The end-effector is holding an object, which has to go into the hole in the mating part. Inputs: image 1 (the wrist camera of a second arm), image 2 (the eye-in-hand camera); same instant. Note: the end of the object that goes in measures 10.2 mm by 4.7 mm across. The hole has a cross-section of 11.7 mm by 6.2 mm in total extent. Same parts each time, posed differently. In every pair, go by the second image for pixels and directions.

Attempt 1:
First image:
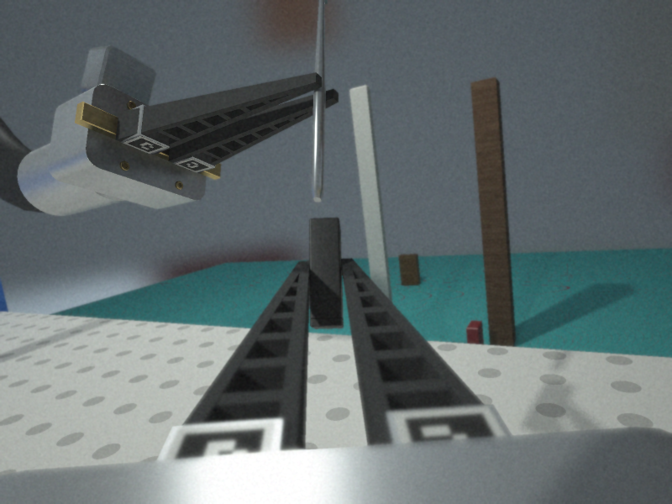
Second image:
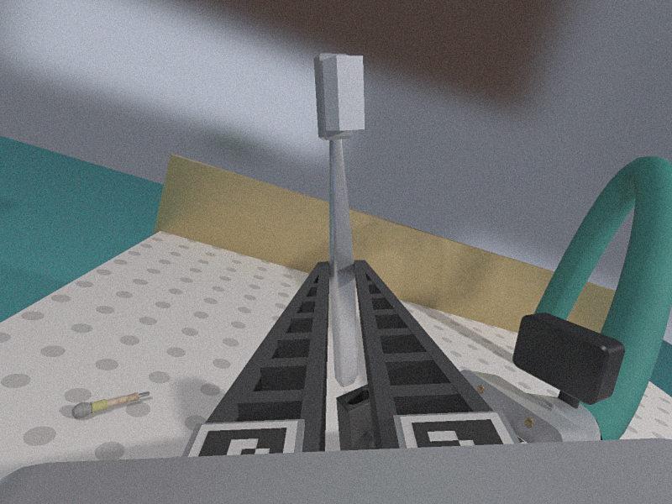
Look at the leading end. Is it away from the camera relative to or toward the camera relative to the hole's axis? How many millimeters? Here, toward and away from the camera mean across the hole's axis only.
toward, 6.6 mm
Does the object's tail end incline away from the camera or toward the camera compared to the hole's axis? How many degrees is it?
away, 3°
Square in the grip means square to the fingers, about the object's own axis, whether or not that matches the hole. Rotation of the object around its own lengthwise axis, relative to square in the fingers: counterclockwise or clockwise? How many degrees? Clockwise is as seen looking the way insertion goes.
counterclockwise, 28°
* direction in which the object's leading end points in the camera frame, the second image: [0.05, 0.95, 0.30]

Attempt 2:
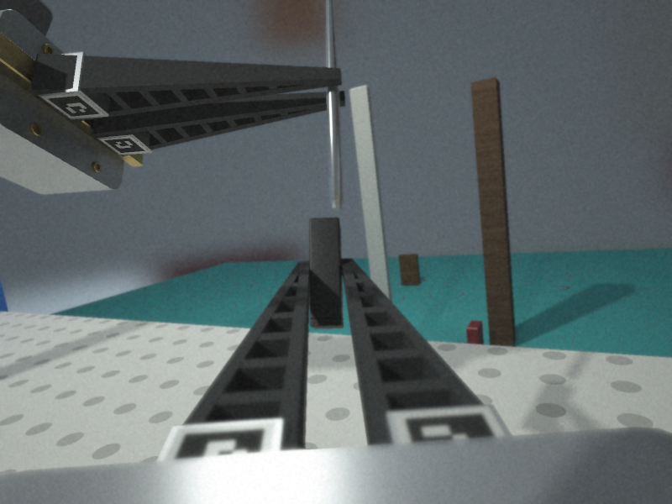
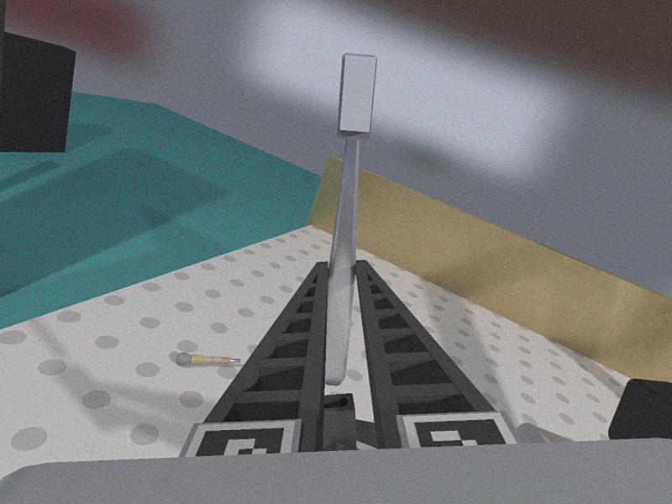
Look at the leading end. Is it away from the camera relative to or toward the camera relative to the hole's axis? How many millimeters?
away, 4.6 mm
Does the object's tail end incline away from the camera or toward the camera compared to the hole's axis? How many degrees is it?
0°
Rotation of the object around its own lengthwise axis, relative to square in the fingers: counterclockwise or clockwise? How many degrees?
clockwise, 1°
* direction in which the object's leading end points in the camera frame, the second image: [-0.07, 0.95, 0.30]

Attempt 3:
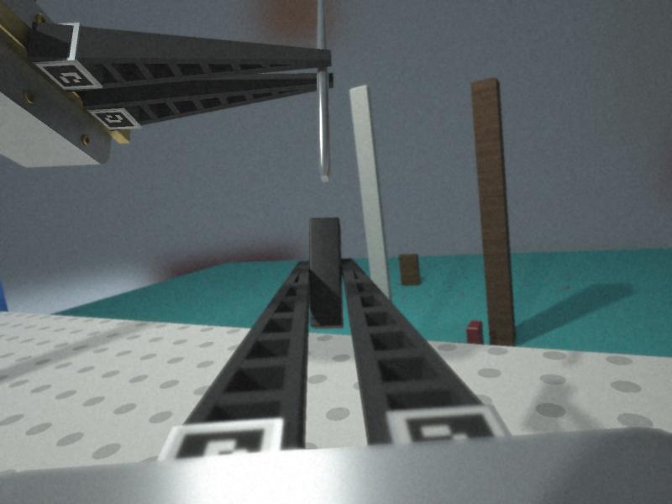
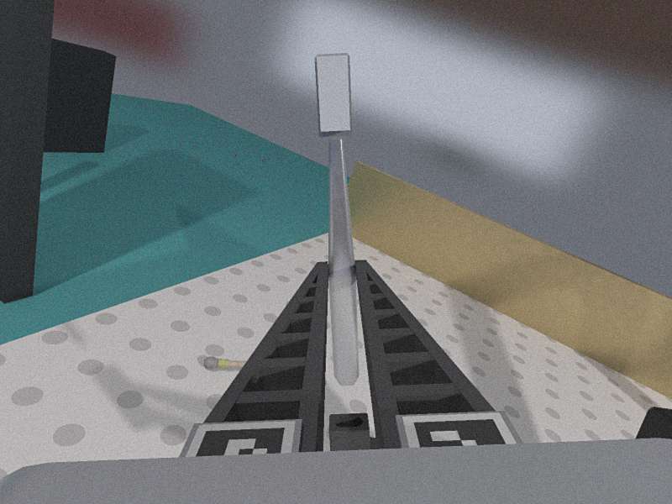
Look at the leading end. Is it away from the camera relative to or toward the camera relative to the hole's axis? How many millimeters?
0.0 mm
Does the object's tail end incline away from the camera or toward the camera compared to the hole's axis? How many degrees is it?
0°
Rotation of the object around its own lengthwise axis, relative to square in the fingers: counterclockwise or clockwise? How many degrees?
0°
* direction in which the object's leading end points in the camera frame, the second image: [0.05, 0.95, 0.30]

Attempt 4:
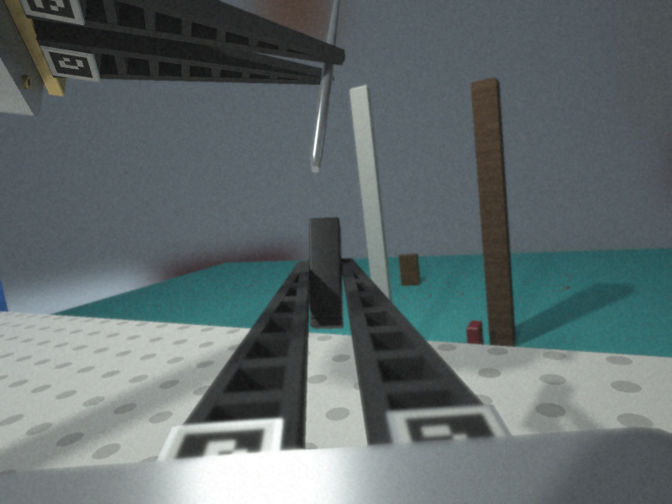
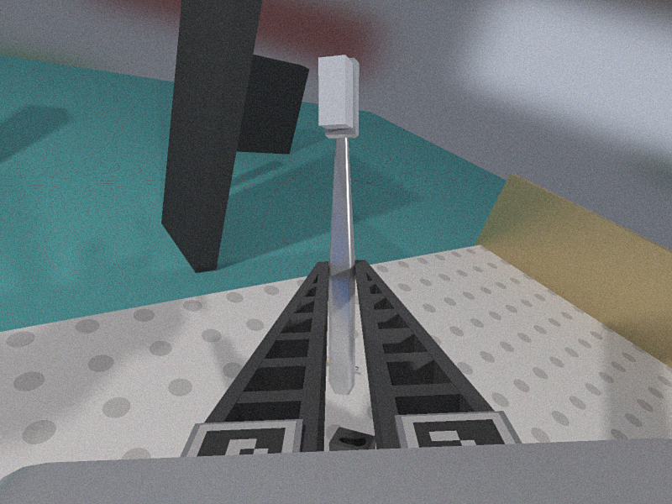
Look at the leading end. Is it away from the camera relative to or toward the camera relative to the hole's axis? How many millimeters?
toward, 2.8 mm
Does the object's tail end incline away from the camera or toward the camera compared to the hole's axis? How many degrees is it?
away, 7°
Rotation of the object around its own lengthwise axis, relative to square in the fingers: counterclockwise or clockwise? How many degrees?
clockwise, 17°
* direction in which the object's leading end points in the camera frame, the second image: [0.00, 0.99, 0.15]

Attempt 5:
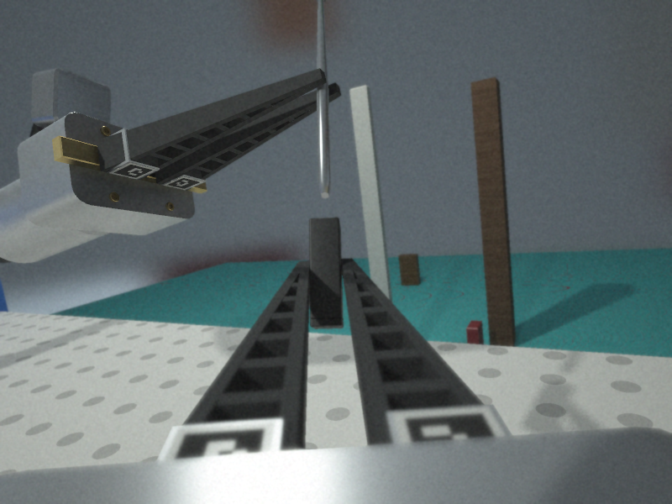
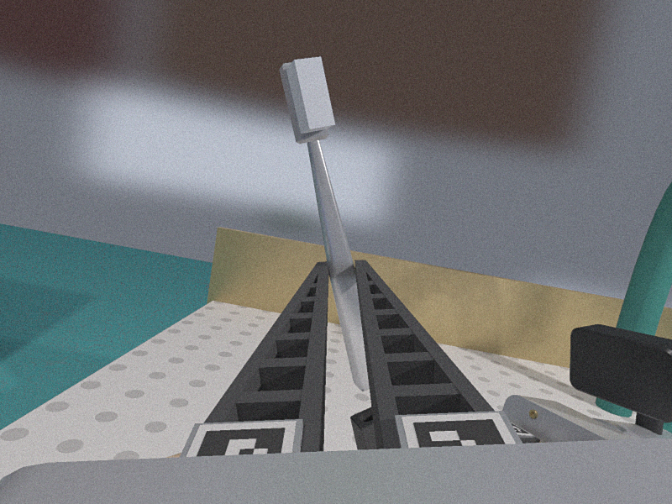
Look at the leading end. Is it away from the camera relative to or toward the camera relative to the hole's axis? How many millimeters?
toward, 0.1 mm
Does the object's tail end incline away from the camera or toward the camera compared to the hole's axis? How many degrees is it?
0°
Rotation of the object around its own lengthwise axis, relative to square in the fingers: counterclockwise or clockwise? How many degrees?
counterclockwise, 23°
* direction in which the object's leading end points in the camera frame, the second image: [0.21, 0.96, 0.19]
